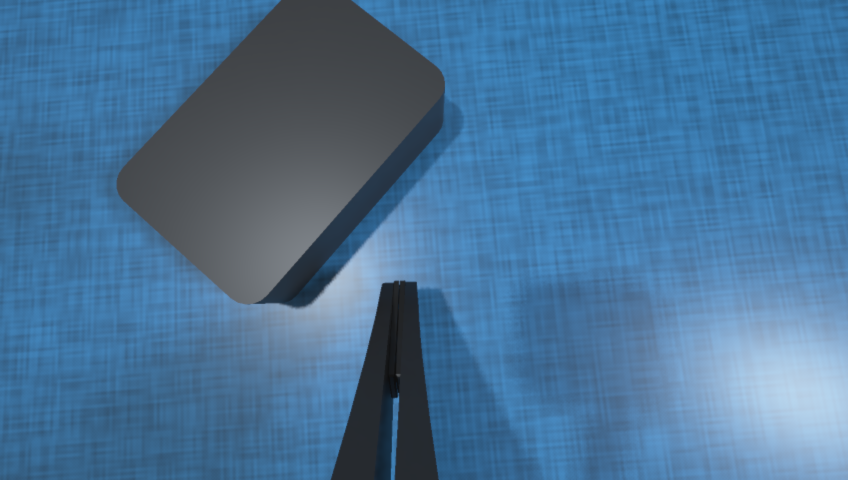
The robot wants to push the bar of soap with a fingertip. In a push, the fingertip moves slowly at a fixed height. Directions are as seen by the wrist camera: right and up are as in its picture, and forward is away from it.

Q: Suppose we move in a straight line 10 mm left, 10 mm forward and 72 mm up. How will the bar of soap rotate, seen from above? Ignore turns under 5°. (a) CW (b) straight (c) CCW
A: c
